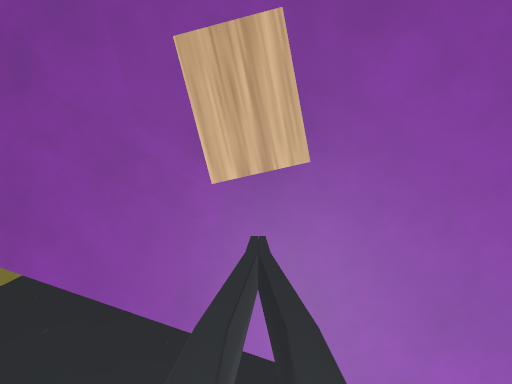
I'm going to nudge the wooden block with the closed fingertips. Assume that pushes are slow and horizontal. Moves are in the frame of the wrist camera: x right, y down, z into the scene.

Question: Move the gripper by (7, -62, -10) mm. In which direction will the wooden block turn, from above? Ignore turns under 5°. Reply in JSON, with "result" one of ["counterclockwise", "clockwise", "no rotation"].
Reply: {"result": "counterclockwise"}

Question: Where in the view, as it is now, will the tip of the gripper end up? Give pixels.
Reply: (270, 155)

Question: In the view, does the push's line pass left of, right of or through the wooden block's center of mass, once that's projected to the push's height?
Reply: Right of it

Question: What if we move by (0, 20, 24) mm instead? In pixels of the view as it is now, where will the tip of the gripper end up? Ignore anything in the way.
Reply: (257, 269)

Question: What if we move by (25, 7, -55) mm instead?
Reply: (326, 318)
